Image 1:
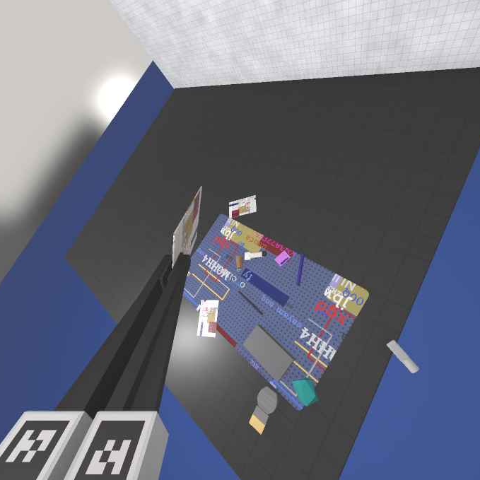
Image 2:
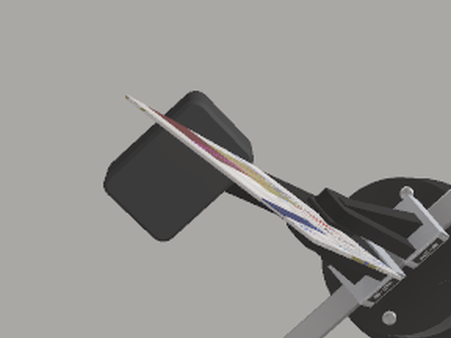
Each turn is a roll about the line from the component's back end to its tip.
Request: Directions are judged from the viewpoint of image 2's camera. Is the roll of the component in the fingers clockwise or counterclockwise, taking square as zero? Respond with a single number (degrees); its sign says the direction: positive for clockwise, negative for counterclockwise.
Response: -12
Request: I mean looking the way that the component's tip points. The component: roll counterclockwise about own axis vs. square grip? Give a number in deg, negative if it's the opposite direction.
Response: -12
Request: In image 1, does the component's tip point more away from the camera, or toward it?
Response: Away
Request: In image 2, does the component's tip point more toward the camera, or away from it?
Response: Toward
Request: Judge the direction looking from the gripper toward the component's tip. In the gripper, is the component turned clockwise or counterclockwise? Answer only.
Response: Clockwise
